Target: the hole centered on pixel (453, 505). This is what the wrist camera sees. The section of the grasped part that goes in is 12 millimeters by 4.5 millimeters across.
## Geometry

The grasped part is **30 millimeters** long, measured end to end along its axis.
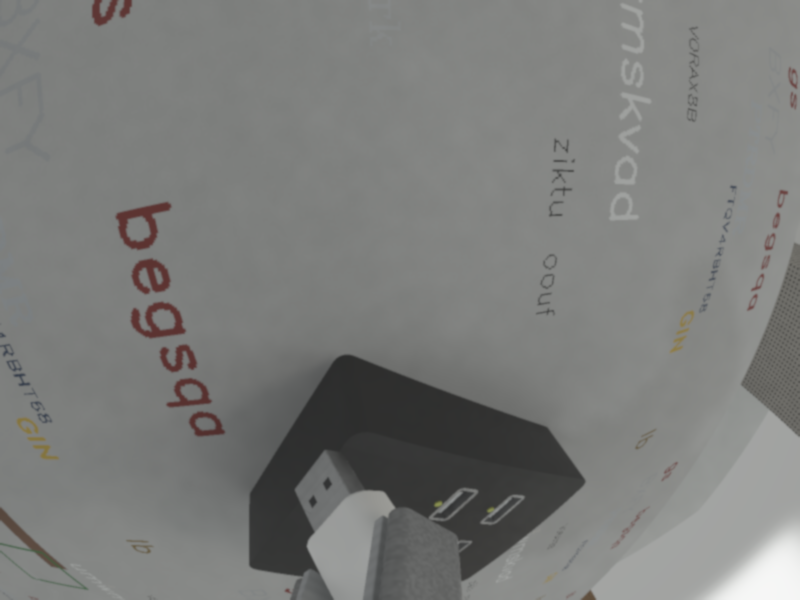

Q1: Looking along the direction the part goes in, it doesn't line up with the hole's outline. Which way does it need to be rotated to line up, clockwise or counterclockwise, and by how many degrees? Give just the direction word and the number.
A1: counterclockwise 7
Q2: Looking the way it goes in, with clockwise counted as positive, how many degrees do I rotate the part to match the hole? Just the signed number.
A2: -7
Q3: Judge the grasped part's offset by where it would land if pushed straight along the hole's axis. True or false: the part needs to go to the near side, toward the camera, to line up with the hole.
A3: False
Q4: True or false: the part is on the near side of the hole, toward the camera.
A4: True
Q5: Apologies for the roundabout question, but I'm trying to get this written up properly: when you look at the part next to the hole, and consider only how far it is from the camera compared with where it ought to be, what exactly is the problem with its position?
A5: It's too close to the camera
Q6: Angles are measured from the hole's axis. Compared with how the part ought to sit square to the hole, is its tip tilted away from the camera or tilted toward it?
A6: Toward it
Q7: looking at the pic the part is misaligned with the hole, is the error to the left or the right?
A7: to the left
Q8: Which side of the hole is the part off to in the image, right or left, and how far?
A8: Left, 26.6 mm
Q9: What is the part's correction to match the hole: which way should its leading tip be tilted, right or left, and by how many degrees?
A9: Right, 16 degrees
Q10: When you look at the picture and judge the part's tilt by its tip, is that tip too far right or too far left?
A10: The tip is too far left.
